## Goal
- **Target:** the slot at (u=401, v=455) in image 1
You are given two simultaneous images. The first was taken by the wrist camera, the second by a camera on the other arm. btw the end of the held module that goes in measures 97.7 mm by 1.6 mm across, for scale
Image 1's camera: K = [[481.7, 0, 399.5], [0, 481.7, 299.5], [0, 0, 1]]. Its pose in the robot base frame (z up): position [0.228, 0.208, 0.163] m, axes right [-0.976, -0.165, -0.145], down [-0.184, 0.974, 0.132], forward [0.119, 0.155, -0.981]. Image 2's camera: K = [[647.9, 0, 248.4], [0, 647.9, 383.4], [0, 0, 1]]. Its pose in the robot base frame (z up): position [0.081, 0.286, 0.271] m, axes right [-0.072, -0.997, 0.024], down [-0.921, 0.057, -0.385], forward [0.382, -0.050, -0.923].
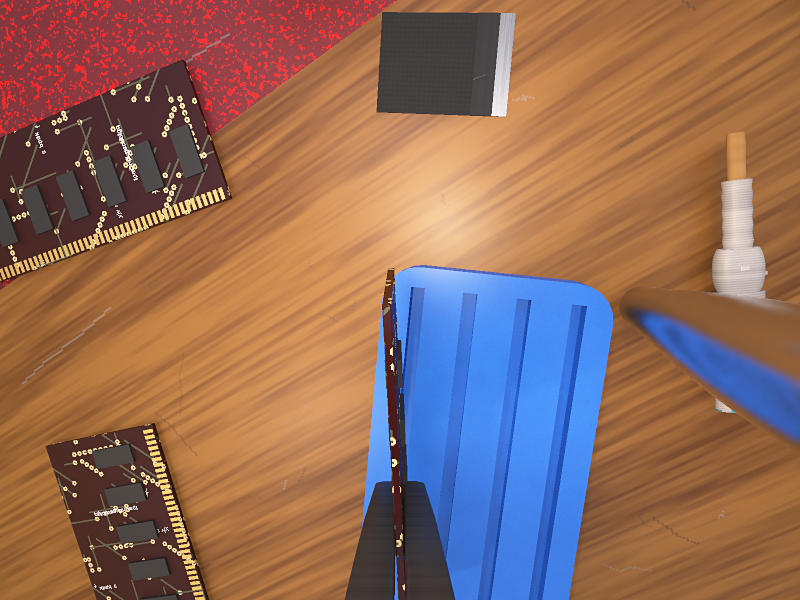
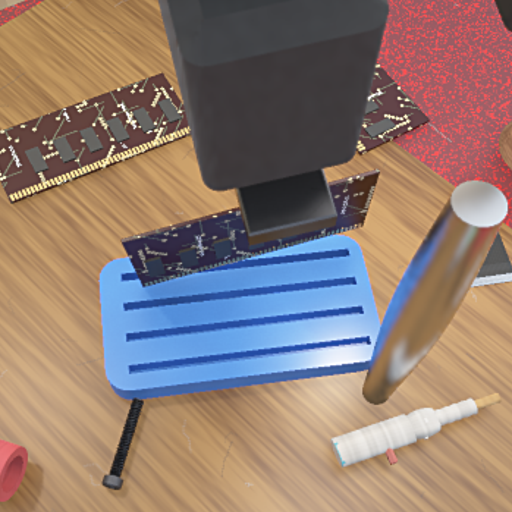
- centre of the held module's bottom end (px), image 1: (400, 440)
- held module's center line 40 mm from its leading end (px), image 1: (400, 540)
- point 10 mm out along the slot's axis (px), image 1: (396, 472)
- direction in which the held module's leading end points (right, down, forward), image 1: [0.00, -0.22, 0.98]
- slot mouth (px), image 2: (236, 264)
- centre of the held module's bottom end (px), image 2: (253, 255)
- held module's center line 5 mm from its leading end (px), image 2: (253, 250)
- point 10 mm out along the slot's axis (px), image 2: (236, 251)
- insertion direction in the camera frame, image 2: [-0.02, 0.38, 0.92]
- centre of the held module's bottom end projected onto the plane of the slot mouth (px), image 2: (252, 262)
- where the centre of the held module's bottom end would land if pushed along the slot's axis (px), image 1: (402, 432)

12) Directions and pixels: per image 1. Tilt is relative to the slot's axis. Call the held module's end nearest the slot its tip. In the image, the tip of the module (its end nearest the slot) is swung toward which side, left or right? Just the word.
left

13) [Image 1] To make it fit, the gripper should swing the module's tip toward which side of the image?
Right

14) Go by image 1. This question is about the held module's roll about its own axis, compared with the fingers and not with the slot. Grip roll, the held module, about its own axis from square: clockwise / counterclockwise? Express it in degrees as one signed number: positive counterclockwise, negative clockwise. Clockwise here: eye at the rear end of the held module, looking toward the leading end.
+3

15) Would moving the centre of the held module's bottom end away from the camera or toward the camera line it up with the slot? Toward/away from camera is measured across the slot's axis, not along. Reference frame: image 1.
away

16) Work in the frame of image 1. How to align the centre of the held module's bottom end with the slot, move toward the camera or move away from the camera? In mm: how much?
away, 7.0 mm

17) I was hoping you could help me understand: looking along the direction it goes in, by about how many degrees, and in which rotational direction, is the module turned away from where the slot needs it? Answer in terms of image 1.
8° counterclockwise

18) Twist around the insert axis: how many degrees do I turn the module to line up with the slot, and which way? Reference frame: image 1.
8°, clockwise

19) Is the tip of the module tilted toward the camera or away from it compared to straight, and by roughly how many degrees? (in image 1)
Toward the camera, 2°

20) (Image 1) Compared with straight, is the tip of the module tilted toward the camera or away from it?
The tip is tilted 2° toward the camera.
